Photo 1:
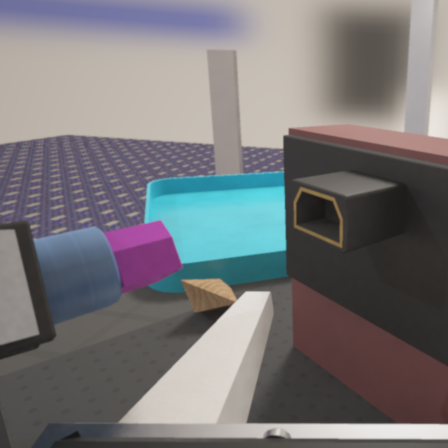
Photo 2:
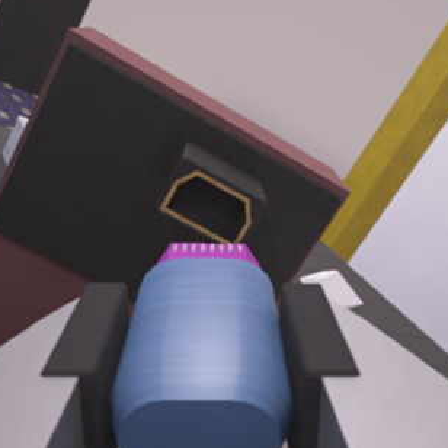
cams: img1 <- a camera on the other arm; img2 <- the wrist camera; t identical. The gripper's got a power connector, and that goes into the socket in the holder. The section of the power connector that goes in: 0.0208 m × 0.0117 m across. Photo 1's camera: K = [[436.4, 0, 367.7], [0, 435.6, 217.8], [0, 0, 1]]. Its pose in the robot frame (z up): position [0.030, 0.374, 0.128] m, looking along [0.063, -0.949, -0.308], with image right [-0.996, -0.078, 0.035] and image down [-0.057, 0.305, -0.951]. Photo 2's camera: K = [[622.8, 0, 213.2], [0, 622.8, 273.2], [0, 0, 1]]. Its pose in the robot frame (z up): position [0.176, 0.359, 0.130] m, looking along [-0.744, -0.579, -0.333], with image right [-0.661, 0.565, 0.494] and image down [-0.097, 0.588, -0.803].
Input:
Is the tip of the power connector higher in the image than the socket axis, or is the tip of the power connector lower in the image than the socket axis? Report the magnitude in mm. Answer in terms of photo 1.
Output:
higher, 0.1 mm
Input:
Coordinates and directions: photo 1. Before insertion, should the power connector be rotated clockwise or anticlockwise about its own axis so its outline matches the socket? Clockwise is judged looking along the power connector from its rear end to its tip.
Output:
clockwise
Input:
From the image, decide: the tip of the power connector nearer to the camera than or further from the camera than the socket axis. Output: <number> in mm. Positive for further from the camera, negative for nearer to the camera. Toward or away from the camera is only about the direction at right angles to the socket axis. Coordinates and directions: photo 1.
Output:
0.1
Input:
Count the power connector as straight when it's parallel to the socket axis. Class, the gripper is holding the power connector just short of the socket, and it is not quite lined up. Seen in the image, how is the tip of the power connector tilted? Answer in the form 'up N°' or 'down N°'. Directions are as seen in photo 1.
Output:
up 2°
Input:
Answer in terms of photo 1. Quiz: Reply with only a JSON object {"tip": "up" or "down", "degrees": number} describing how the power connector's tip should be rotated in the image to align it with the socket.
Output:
{"tip": "down", "degrees": 2}
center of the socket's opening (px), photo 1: (316, 214)
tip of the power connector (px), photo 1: (161, 251)
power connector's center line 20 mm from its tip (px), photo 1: (58, 280)
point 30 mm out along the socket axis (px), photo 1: (223, 237)
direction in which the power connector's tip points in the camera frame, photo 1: [0.70, -0.23, 0.67]
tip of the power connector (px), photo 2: (207, 270)
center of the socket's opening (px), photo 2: (210, 207)
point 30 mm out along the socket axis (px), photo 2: (209, 245)
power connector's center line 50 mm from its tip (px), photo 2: (199, 431)
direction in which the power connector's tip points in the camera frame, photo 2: [0.01, -0.42, 0.91]
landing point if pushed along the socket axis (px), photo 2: (210, 207)
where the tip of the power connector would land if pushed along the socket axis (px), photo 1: (316, 214)
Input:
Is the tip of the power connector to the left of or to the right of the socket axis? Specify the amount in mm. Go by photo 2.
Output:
left, 0.1 mm
